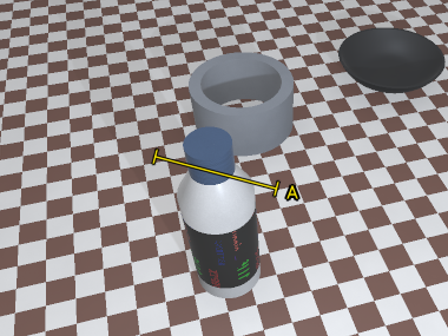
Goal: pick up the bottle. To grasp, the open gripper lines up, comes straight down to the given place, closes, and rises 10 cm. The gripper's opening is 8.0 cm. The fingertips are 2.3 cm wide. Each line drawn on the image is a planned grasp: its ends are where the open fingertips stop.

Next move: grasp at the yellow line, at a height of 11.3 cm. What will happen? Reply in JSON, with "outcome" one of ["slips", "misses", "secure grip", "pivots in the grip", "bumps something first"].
{"outcome": "secure grip"}
